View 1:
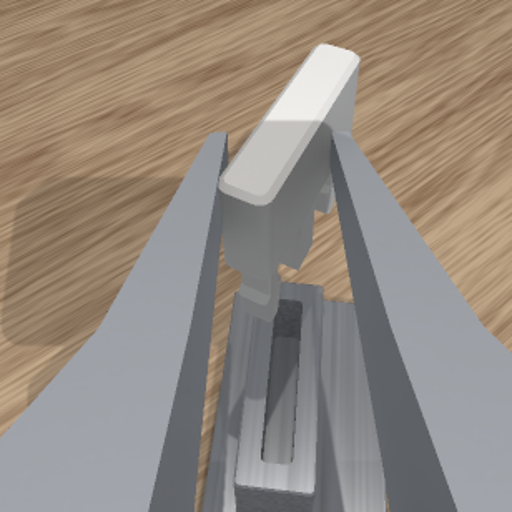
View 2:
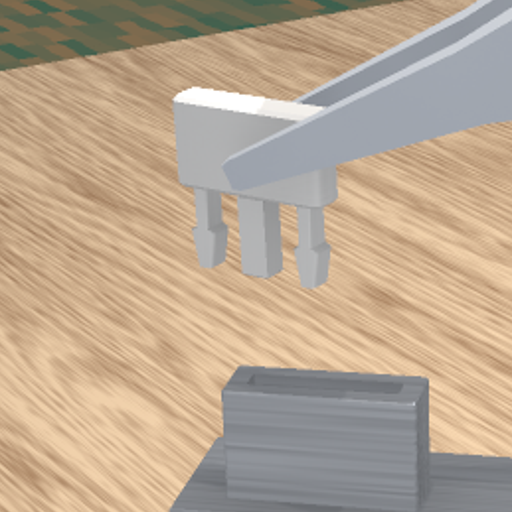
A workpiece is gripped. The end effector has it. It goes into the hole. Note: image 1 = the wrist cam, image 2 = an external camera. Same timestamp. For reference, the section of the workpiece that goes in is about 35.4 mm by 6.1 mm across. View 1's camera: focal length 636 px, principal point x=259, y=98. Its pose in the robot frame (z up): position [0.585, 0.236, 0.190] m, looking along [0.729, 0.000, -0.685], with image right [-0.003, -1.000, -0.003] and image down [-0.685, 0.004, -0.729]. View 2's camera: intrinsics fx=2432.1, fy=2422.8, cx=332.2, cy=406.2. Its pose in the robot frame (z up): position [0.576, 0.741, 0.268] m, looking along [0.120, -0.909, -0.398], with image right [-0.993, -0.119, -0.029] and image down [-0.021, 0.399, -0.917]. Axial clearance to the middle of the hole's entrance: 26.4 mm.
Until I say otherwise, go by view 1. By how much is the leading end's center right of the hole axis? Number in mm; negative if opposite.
0
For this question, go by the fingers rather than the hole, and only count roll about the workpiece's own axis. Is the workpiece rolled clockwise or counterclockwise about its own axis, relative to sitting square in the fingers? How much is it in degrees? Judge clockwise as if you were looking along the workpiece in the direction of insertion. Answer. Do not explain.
Clockwise, 26.9°
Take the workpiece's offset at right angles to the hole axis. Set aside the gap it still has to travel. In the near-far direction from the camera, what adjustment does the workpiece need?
Move it nearer the camera.
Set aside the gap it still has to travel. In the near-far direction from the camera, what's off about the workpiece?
It's too far from the camera.
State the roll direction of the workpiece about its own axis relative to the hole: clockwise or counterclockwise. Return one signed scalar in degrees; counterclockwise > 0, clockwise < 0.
-21.0
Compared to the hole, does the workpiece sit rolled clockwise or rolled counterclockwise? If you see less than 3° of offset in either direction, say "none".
Clockwise
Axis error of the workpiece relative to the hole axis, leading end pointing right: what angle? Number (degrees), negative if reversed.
1.0
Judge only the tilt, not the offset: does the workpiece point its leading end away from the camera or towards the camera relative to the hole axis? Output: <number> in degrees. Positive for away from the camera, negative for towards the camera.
-1.0
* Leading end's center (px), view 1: x=291, y=253
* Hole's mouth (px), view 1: x=283, y=374
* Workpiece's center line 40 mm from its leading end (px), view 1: x=295, y=112
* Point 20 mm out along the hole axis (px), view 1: x=285, y=330
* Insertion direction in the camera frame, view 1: [0.00, 0.73, 0.68]
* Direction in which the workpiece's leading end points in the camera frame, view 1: [0.02, 0.74, 0.67]
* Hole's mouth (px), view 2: x=325, y=383
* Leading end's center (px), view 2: x=262, y=273
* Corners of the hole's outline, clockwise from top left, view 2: x=253, y=373, x=404, y=383, x=398, y=394, x=246, y=384
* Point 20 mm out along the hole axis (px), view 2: x=322, y=302
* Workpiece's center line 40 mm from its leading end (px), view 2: x=251, y=104
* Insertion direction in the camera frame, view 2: [0.03, 0.92, 0.40]
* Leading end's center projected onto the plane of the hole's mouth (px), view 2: x=267, y=380
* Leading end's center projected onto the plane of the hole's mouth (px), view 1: x=288, y=316
